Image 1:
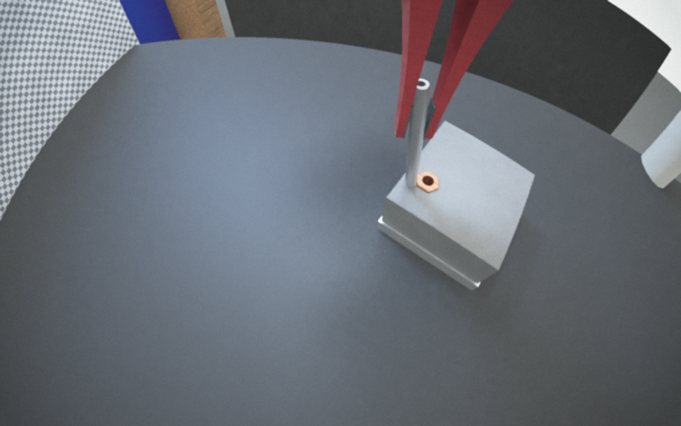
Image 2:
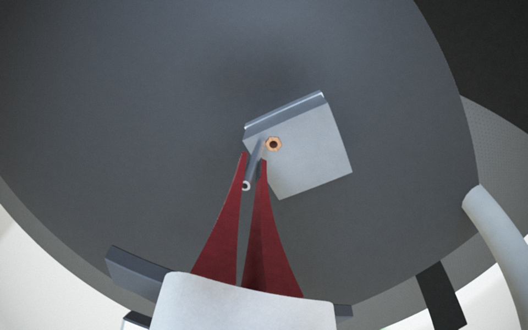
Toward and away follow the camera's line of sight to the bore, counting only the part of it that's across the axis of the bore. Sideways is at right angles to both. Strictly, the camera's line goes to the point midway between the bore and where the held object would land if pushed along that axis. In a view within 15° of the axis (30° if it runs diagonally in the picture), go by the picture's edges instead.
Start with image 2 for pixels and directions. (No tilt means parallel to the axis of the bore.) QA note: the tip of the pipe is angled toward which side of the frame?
Right
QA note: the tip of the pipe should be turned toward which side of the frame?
Left
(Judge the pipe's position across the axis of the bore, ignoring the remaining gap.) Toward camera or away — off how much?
3.0 mm toward the camera.
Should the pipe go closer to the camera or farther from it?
Farther
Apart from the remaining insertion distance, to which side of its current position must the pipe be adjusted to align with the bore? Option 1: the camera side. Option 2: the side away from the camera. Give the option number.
2
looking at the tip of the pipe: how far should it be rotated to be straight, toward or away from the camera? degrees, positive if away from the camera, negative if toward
-3°
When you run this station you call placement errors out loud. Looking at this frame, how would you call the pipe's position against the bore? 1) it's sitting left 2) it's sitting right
1
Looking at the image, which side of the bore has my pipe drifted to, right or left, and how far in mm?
Left, 10.0 mm
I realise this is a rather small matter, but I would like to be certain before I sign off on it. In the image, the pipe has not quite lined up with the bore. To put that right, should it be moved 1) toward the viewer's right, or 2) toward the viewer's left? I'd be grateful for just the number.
1
